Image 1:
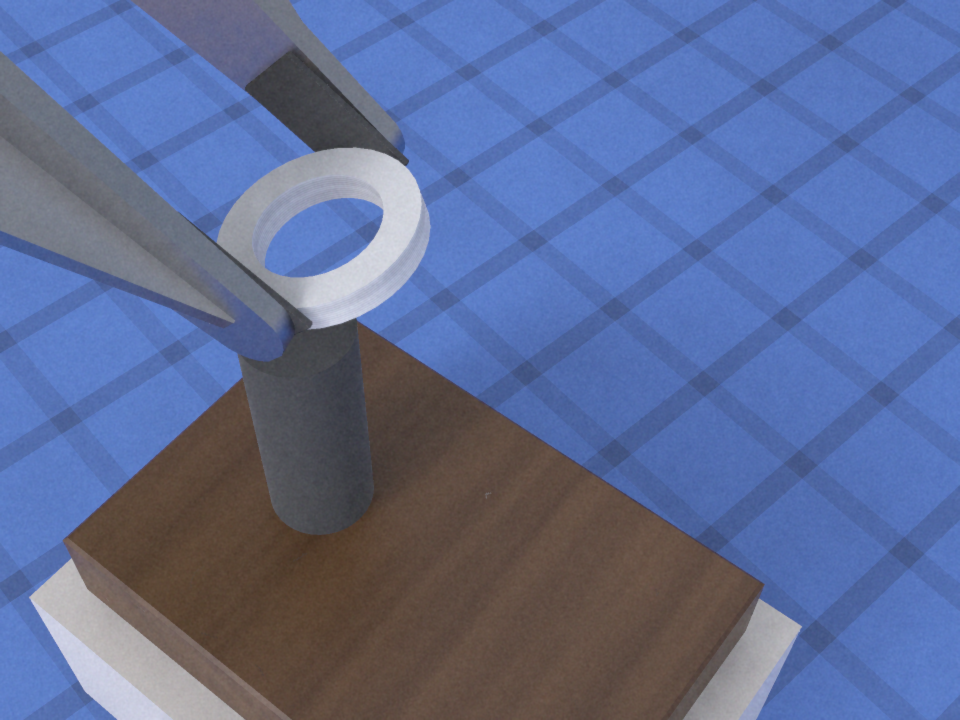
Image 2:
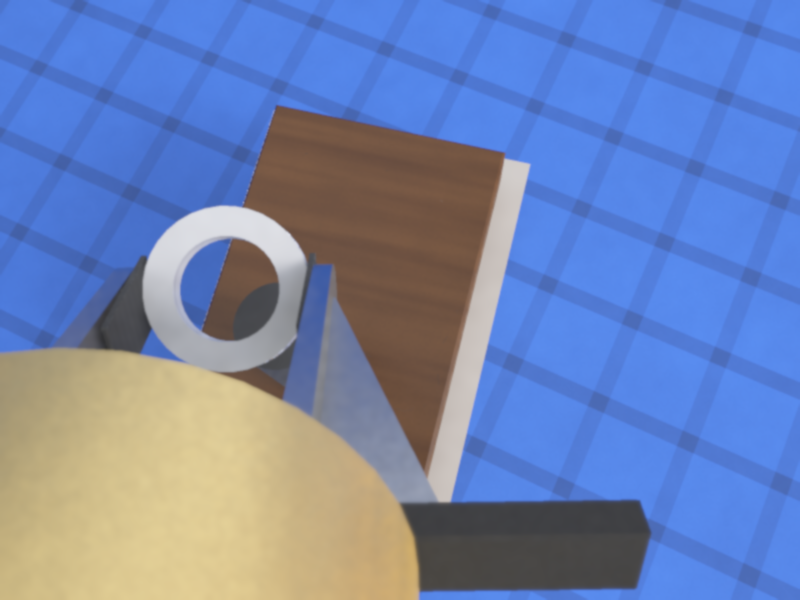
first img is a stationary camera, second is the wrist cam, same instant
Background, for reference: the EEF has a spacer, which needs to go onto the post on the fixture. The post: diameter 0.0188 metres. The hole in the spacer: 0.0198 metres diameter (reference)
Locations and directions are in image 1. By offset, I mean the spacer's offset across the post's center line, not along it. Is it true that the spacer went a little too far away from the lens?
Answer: Yes
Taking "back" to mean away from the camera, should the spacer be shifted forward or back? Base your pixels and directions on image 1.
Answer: forward
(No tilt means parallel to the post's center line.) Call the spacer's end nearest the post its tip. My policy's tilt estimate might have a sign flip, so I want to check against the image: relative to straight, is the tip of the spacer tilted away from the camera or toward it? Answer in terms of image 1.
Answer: The tip is tilted toward the camera.
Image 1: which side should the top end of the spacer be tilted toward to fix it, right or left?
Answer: right
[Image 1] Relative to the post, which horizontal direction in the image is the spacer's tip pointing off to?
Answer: Right
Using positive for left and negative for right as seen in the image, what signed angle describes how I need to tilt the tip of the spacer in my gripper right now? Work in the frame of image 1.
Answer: 14°
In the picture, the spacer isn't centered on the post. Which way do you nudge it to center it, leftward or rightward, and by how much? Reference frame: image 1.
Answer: Leftward, 6.6 mm
